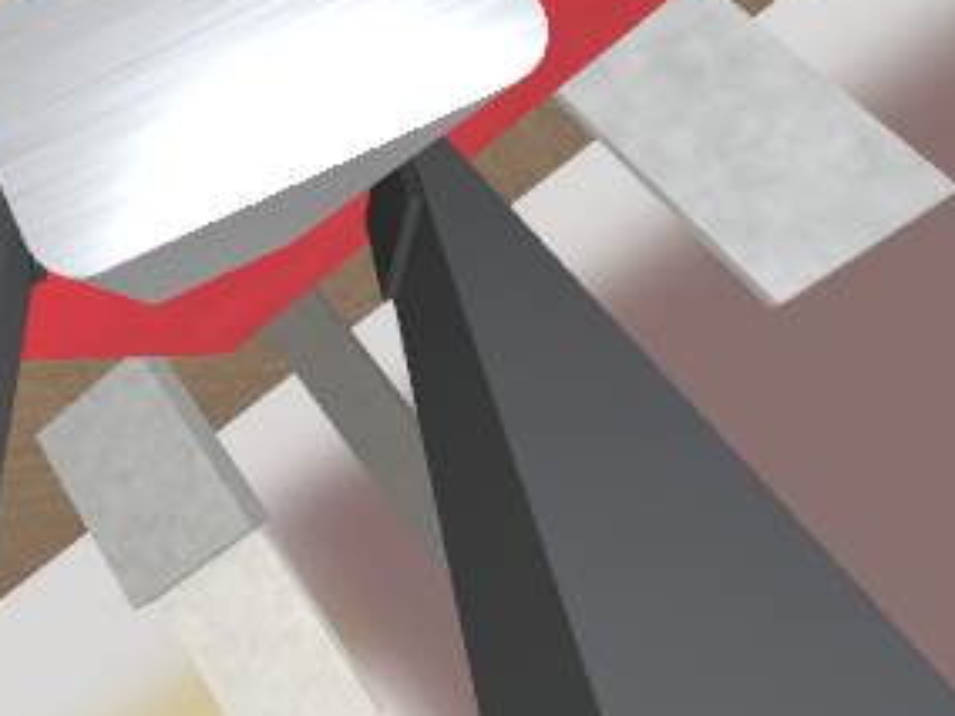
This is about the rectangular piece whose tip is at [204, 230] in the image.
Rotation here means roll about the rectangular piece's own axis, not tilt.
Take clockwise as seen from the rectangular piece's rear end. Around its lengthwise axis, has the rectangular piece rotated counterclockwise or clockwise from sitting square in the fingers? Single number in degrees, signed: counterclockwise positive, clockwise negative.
27
